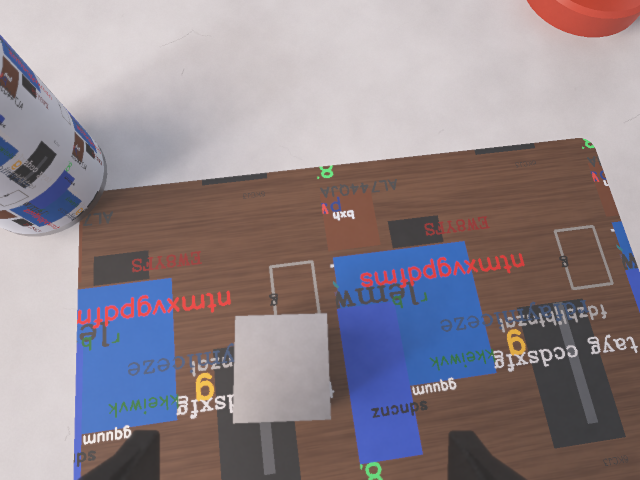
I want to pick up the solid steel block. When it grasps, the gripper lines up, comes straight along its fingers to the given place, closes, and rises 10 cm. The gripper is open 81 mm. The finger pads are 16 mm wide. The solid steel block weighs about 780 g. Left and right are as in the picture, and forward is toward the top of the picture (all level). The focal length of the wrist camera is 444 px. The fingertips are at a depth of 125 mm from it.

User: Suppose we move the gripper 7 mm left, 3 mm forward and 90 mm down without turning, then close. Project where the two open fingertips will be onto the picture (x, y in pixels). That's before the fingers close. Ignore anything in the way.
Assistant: [205, 422] and [375, 422]

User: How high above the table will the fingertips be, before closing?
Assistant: 24 mm

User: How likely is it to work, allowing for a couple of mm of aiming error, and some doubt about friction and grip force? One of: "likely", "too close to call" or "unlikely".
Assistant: too close to call

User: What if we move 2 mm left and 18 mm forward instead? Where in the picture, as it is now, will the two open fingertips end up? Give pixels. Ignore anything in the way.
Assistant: [159, 395] and [435, 396]

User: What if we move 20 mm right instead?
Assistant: [232, 461] and [516, 461]
